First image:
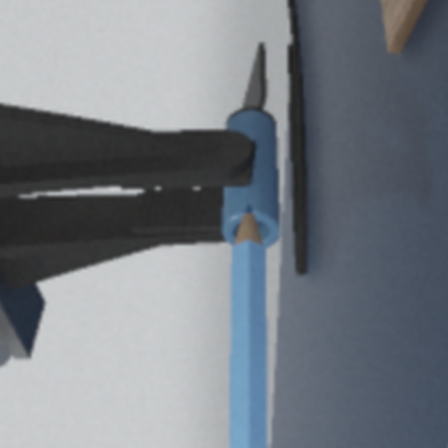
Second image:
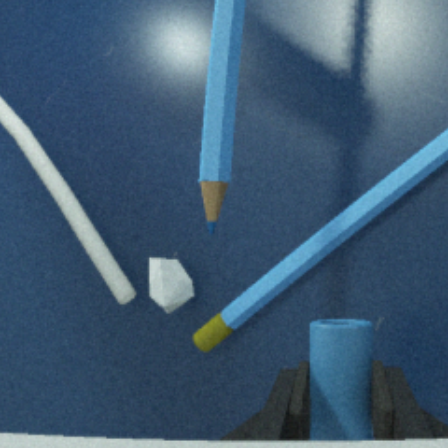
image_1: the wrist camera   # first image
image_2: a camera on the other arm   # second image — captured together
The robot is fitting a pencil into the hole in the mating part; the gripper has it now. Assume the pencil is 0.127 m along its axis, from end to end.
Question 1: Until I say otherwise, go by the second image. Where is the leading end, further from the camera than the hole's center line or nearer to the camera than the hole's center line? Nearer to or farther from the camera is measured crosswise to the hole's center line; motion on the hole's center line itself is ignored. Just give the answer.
Further
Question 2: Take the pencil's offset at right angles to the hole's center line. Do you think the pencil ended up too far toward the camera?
No
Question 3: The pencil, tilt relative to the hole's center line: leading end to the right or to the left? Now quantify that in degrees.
Left, 3°
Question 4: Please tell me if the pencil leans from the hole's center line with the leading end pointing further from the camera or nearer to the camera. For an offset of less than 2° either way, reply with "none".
none
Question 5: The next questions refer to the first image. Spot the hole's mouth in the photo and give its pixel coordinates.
(252, 233)
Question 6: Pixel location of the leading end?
(248, 205)
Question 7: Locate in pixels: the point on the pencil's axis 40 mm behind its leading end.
(248, 391)
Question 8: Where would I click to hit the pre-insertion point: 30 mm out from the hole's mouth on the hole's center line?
(253, 340)
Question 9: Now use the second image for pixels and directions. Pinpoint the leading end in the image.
(211, 234)
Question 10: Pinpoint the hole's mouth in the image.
(341, 322)
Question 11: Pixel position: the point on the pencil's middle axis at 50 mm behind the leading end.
(229, 13)
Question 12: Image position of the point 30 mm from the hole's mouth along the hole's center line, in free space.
(341, 178)
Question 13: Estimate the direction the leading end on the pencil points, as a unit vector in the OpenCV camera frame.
[-0.06, 0.99, 0.11]
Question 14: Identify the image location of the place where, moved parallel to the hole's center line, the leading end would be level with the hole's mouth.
(212, 321)
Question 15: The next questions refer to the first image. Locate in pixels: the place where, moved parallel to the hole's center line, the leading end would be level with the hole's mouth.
(248, 140)
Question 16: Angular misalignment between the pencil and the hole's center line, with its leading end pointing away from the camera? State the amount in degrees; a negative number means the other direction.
-3
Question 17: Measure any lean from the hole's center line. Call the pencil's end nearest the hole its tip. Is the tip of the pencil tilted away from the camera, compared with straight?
No
